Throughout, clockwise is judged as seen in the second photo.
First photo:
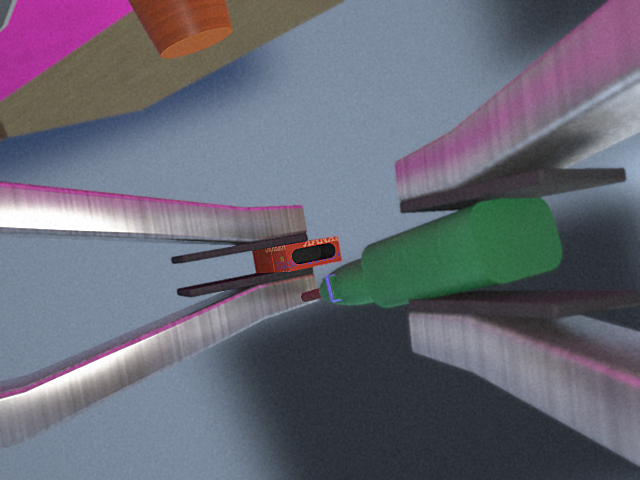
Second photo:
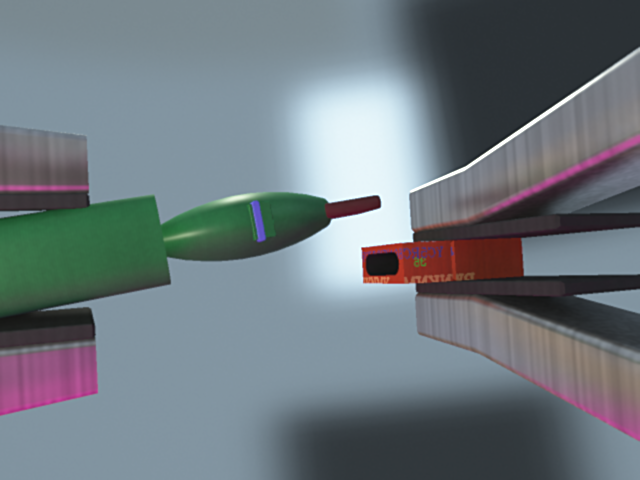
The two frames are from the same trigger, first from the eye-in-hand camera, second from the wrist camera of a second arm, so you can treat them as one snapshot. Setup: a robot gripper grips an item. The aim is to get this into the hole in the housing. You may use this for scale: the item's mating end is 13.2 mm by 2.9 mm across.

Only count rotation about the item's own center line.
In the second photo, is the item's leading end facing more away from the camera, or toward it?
Away
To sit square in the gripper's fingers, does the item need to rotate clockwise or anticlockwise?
Clockwise
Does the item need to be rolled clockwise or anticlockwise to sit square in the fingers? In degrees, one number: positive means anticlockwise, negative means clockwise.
-5
